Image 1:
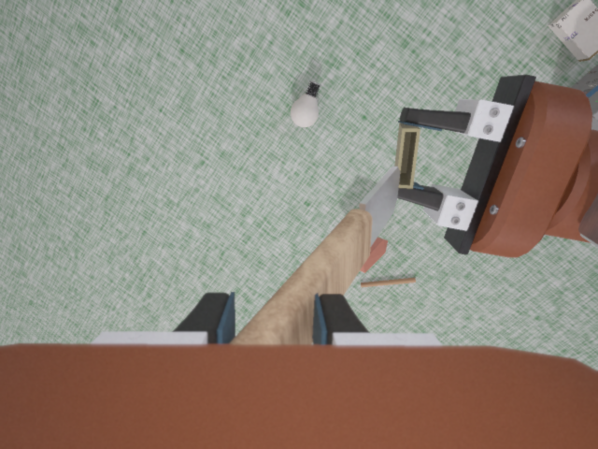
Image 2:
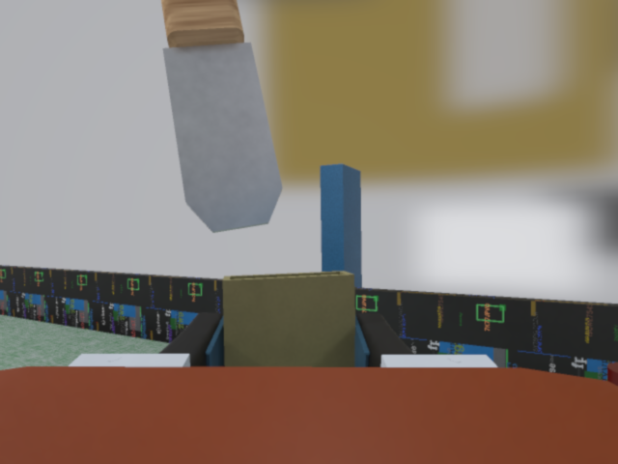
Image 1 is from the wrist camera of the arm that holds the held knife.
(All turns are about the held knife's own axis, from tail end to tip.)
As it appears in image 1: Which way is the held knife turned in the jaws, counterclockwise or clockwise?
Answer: counterclockwise
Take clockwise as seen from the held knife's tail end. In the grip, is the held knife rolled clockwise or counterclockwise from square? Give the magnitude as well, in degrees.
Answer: 5° counterclockwise
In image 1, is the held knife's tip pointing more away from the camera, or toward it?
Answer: away
